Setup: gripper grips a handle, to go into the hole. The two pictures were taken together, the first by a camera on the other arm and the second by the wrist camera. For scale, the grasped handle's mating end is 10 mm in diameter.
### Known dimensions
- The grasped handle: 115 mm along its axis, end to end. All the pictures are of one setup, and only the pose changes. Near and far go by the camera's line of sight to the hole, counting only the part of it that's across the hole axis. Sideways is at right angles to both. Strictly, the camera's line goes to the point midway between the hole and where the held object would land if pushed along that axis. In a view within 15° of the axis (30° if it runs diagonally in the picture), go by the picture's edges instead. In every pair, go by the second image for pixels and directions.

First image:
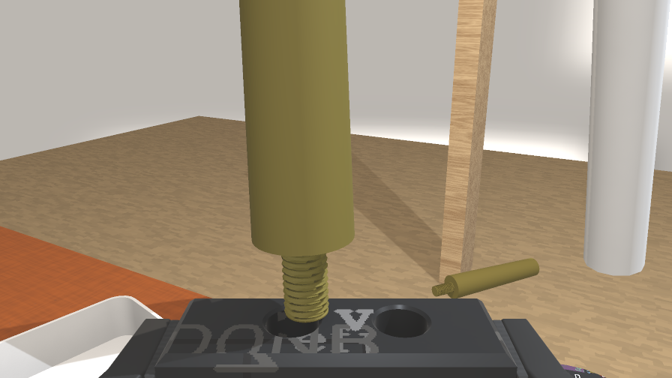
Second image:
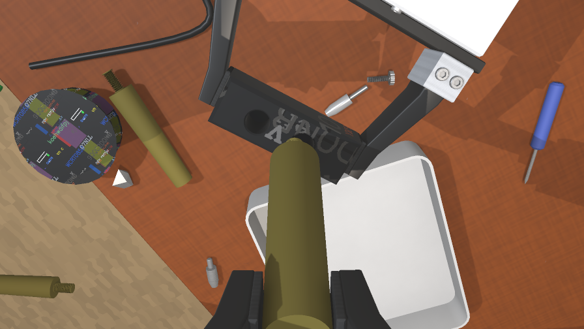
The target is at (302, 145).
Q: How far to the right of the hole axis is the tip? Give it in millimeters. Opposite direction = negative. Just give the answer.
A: -3.7

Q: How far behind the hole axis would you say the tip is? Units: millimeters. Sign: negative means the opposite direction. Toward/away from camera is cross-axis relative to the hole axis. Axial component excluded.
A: 0.3

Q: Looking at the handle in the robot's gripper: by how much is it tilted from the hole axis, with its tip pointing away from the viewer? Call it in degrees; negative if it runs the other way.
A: -2
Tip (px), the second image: (294, 146)
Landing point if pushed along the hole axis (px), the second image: (294, 146)
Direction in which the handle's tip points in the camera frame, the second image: [0.00, -0.44, 0.90]

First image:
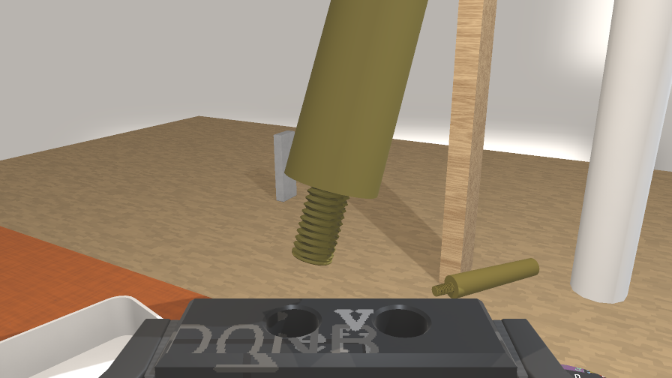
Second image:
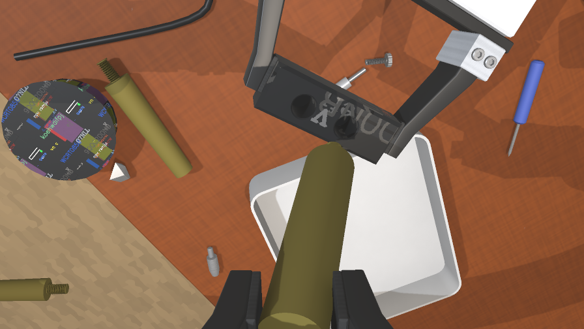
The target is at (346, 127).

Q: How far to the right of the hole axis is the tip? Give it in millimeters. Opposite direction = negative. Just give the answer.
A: -10.9

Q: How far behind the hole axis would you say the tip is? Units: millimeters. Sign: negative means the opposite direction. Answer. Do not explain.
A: 2.3

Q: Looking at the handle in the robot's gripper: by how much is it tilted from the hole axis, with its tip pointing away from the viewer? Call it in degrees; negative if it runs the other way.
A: 9
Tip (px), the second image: (333, 150)
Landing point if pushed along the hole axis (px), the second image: (329, 142)
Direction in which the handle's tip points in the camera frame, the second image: [0.17, -0.42, 0.89]
